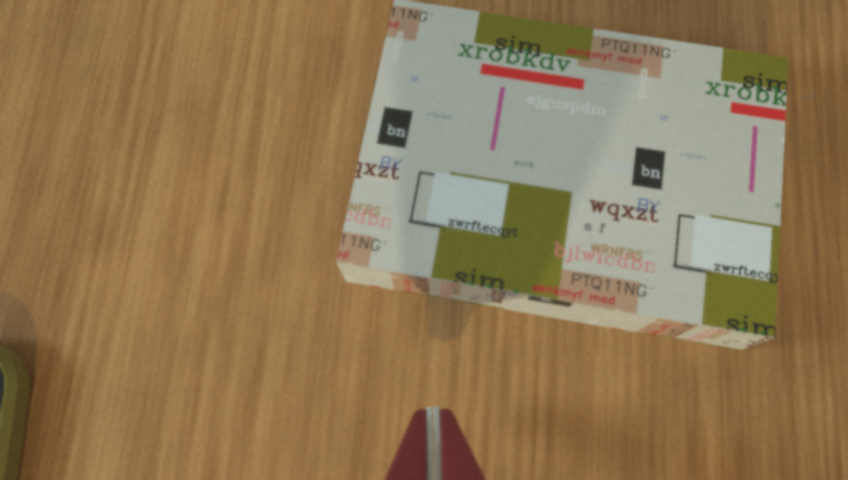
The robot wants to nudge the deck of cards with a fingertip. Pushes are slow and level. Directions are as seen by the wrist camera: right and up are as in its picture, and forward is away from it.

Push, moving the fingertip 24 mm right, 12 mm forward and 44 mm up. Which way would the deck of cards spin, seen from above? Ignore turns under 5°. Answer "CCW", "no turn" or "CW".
no turn

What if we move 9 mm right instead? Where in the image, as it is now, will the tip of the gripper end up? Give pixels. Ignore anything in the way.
[476, 419]

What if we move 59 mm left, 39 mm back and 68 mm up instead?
[36, 23]

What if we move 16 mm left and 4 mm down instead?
[354, 440]

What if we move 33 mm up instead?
[433, 255]

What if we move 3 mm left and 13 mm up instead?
[420, 356]
